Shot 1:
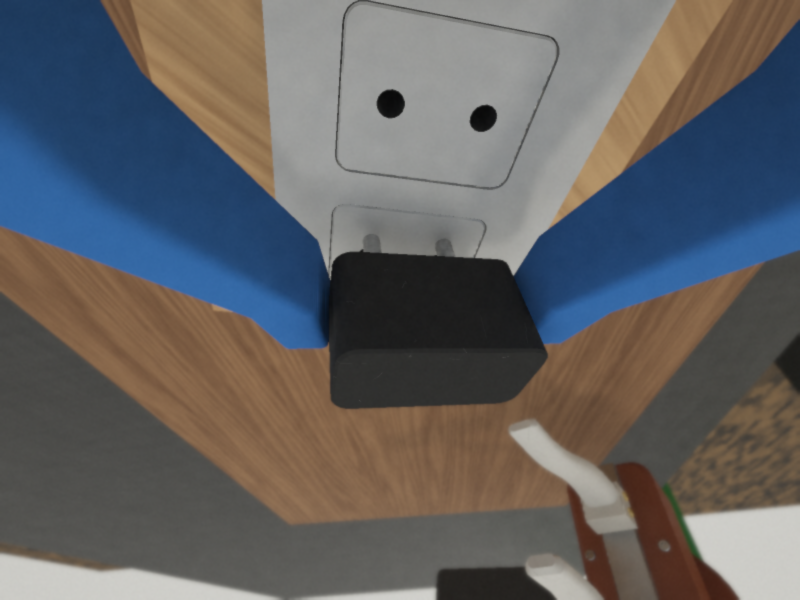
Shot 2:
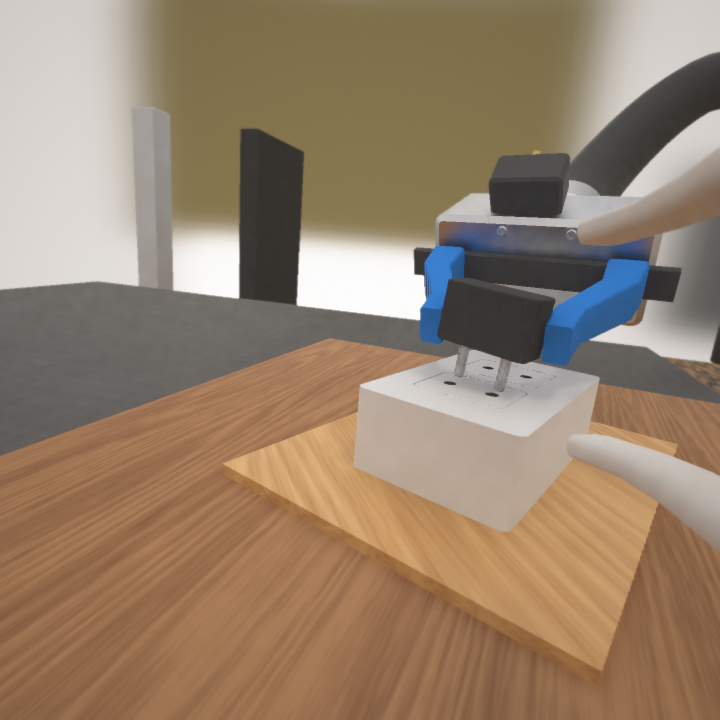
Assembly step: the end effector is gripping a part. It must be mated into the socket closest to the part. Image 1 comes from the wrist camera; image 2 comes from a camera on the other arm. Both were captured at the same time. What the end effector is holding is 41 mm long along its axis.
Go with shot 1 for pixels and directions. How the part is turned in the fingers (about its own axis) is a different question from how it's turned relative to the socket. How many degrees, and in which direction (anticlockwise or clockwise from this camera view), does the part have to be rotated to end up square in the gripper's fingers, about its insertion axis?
10°, anticlockwise
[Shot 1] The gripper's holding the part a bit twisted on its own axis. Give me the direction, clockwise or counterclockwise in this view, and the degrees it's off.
Clockwise, 10°
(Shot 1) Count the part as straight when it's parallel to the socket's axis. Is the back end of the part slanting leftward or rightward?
It slants rightward.
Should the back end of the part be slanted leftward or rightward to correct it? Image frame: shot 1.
It should be slanted leftward.
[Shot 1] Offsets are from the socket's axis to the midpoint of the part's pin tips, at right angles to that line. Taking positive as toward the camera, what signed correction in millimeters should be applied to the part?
-7 mm
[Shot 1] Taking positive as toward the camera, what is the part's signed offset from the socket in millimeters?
+7 mm
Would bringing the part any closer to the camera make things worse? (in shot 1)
Yes
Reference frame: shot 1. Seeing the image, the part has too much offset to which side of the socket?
The right
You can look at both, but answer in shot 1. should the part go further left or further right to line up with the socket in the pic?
further left
